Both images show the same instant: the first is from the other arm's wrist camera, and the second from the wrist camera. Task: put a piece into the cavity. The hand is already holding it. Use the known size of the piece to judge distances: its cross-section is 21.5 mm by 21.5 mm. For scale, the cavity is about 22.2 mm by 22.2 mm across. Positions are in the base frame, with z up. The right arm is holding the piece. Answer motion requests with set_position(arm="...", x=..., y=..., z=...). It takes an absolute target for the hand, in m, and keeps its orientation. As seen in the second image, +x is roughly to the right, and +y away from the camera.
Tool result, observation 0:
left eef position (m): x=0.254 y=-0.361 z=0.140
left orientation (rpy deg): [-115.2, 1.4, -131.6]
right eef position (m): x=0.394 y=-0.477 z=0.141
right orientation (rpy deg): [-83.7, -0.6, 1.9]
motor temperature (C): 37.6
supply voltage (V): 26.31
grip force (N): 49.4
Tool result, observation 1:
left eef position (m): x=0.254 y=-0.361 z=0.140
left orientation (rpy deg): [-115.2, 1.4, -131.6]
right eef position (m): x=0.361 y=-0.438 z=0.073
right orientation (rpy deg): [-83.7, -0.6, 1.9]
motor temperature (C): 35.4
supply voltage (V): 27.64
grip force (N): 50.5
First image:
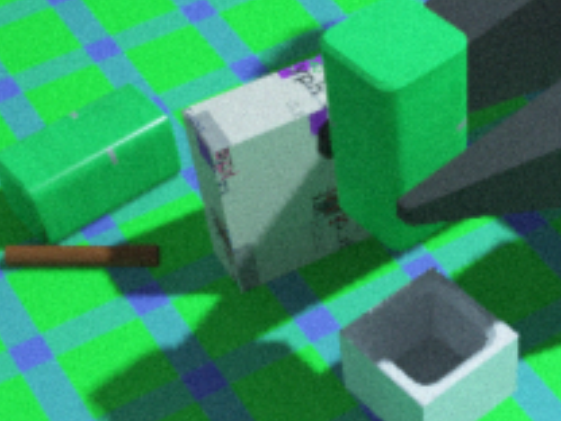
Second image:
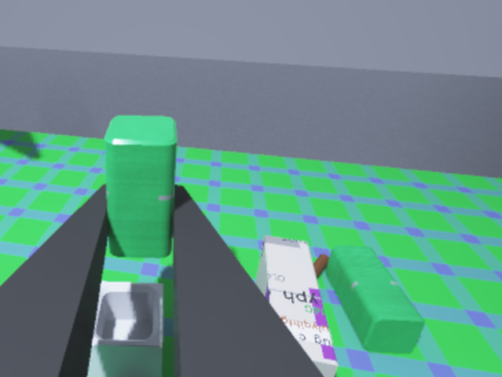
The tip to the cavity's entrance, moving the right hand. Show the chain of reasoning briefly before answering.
Now at x=0.361 y=-0.438 z=0.073
Move by x=-0.006 y=0.000 z=-0.037
x: 0.361 - 0.006 = 0.355
y: -0.438 + 0.000 = -0.438
z: 0.073 - 0.037 = 0.036
=> set_position(arm="right", x=0.355, y=-0.438, z=0.036)

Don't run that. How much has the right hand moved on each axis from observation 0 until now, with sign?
x=-0.033 y=0.039 z=-0.068

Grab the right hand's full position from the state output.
x=0.361 y=-0.438 z=0.073
